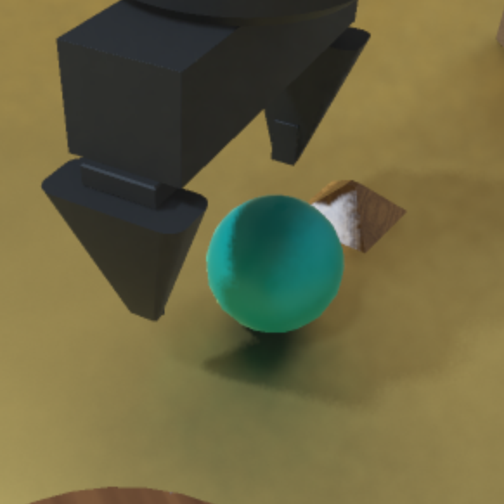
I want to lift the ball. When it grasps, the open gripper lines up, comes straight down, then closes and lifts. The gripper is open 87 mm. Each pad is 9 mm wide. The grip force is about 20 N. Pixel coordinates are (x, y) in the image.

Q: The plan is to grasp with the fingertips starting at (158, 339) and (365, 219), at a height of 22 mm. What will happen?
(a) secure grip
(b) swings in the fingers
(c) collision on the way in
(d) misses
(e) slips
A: a
